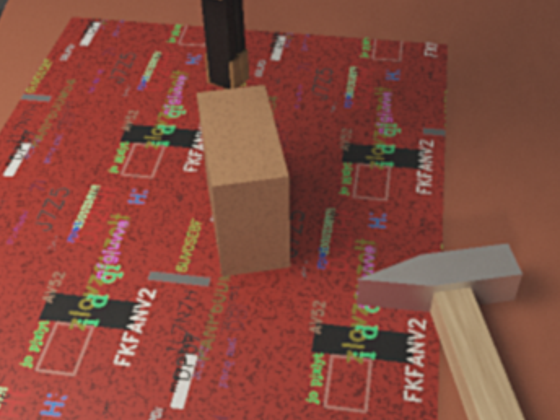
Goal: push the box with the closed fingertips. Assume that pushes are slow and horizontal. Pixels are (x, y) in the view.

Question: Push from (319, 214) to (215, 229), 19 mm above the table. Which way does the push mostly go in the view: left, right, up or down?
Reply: left

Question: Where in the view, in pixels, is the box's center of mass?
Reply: (243, 180)

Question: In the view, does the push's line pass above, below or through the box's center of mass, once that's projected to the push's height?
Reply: Below it

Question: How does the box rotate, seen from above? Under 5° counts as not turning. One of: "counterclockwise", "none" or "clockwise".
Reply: clockwise
